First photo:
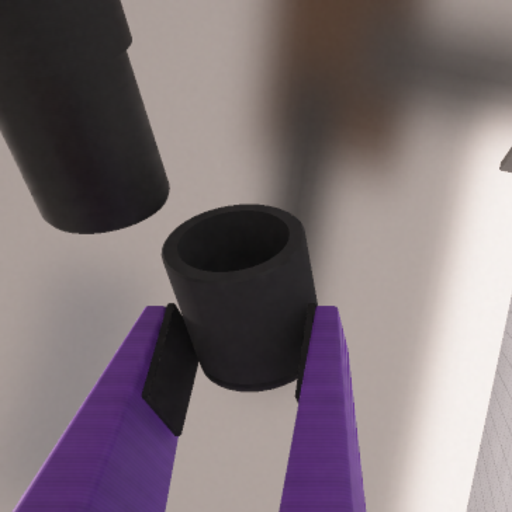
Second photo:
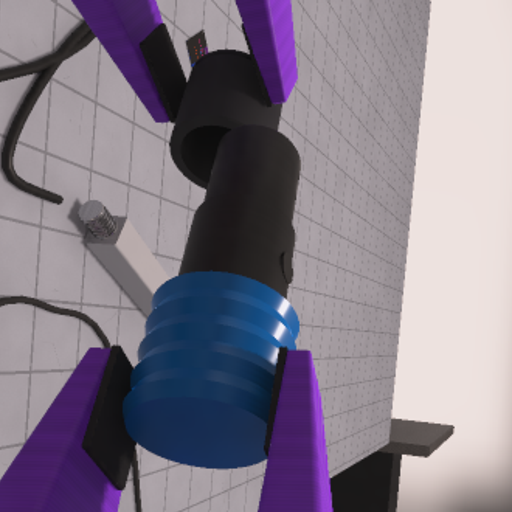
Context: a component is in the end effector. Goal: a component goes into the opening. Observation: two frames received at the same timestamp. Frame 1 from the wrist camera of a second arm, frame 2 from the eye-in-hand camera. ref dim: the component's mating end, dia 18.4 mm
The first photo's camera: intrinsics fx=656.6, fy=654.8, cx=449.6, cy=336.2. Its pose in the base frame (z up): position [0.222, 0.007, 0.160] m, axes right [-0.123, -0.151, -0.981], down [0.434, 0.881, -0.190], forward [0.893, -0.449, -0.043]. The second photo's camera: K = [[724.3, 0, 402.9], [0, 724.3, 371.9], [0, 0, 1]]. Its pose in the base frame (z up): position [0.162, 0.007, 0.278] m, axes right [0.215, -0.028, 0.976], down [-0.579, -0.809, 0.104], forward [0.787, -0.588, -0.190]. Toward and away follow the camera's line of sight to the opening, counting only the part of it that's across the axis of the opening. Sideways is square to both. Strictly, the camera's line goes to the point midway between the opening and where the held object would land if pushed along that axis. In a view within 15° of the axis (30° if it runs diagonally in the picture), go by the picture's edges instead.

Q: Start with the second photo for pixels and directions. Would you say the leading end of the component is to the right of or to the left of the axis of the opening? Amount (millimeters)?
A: 9 mm right

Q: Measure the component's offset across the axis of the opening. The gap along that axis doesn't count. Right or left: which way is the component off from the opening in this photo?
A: It's off to the right.

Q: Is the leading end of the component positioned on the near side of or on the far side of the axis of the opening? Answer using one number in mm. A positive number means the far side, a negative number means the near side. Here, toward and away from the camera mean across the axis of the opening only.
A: -14
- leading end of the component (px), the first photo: (108, 202)
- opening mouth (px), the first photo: (234, 239)
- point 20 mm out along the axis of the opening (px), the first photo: (205, 130)
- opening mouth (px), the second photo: (220, 157)
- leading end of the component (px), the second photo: (260, 157)
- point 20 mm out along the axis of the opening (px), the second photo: (206, 216)
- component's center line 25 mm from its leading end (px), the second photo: (243, 239)
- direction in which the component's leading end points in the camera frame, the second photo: [0.03, -0.83, 0.55]
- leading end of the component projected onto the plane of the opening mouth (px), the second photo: (266, 122)
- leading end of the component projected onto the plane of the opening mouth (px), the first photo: (133, 265)

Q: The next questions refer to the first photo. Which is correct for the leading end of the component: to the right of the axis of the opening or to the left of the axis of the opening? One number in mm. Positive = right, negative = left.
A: -17

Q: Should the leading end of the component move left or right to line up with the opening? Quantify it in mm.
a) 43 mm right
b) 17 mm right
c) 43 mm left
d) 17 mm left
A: b
